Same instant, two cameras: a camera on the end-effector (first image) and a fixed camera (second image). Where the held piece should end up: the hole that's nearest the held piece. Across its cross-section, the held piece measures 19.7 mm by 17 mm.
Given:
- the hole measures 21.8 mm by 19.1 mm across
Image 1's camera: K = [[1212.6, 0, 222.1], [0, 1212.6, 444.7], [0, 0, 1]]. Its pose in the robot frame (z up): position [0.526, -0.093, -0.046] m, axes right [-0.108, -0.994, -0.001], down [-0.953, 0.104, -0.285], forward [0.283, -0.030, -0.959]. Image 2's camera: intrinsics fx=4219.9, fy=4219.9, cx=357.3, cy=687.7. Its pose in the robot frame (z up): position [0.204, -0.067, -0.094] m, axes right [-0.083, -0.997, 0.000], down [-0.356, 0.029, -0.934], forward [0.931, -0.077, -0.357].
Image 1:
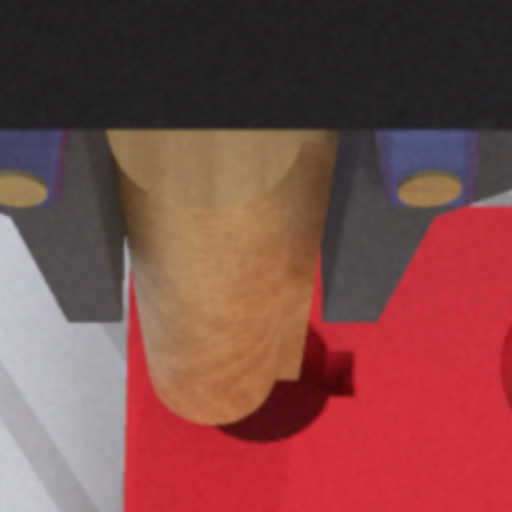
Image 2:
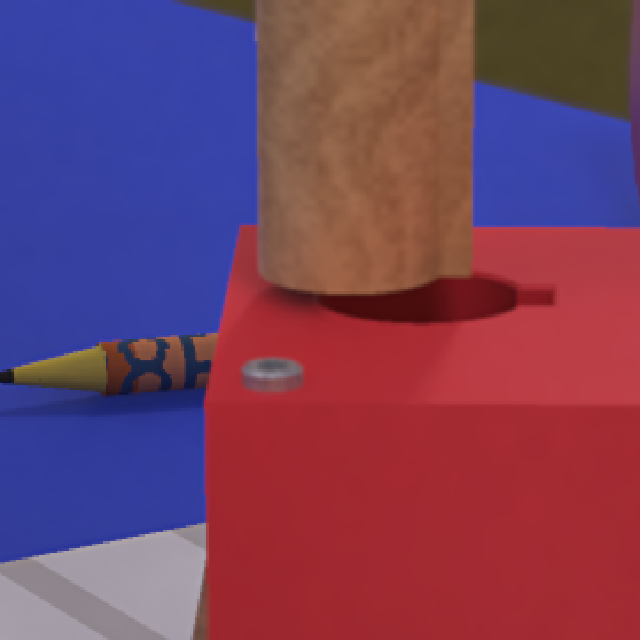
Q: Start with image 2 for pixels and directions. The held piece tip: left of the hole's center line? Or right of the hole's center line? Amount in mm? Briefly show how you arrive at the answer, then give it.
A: Lower end at [350, 269], hole at [420, 294]
Gap along the axis ≈ 2.2 mm
Pushed straight in, it lands at [350, 292]
Its miss has a component of 69.6 px left
Scale that way ≈ 10.8 px/mm
Offset = 69.6 / 10.8 = 6.4 mm
Answer: left, 6.4 mm

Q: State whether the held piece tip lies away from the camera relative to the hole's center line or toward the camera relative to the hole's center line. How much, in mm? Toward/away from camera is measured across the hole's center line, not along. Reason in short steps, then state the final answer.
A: Image 2: lower end at [350, 269], hole at [420, 294]
Image 1: lower end at [212, 363], hole at [261, 372]
Let g be the gap along the axis, d the offset away from image 2's camera, and s the offset to the right in image 2
s ≈ -6.4 mm
In image 2 it looks 2.3 mm out along the axis: 0.96 g + 0.27 d = 2.3
In image 1 it looks 0.6 mm out along the axis: 0.34 g + 0.93 d + 0.1 s = 0.6
Solving: g = 2.3 mm, d = 0.5 mm
Answer: away, 0.5 mm
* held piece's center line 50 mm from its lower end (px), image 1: [207, 173]
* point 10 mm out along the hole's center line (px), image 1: [263, 345]
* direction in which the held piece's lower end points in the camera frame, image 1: [0.00, 0.29, 0.96]
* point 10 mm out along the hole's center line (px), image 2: [420, 188]
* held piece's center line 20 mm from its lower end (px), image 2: [350, 55]
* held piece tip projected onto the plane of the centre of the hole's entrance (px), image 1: [212, 369]

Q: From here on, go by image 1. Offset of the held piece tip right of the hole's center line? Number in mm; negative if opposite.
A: -6.5

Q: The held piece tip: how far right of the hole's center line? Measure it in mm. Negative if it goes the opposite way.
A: -6.5
